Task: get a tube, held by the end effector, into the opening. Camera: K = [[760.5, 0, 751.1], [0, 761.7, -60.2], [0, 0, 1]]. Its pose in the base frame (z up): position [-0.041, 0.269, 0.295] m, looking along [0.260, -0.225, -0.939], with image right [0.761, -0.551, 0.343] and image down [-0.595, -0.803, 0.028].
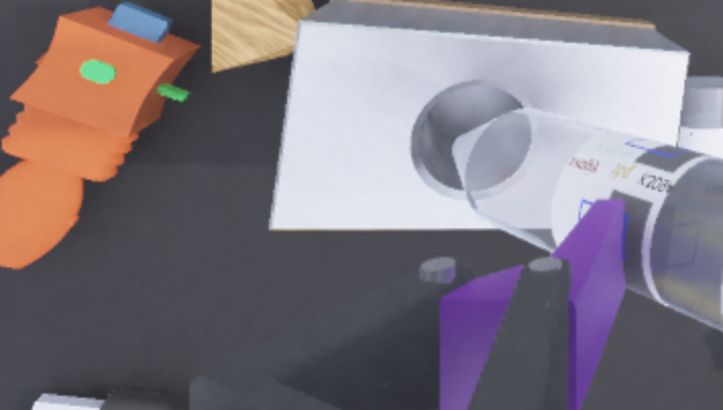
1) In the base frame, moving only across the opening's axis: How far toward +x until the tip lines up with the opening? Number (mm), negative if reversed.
2.3

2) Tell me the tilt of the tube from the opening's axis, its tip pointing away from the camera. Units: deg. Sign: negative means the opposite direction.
1

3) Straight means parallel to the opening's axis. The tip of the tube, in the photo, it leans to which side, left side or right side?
left

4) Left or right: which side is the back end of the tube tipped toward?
Right

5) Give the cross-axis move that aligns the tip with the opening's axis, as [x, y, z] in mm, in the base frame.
[2.3, -2.0, 0.0]

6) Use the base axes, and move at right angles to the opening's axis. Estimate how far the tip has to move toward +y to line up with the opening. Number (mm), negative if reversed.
-2.0

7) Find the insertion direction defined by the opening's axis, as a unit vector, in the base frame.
[0.00, 0.00, -1.00]

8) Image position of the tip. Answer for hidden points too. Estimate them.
[464, 147]

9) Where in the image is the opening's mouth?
[476, 140]

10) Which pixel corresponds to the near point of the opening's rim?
[477, 86]

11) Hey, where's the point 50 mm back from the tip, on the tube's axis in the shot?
[579, 188]

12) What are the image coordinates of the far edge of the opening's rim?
[475, 193]

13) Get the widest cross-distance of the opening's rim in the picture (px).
116 px

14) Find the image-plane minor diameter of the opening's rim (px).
104 px

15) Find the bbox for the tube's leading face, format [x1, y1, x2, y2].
[452, 134, 476, 160]

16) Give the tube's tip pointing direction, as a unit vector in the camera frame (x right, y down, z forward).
[-0.76, -0.01, 0.64]

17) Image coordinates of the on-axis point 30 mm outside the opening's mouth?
[476, 174]

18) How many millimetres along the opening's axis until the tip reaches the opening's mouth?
6.9 mm

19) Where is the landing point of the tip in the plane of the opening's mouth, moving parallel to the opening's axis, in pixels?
[464, 140]
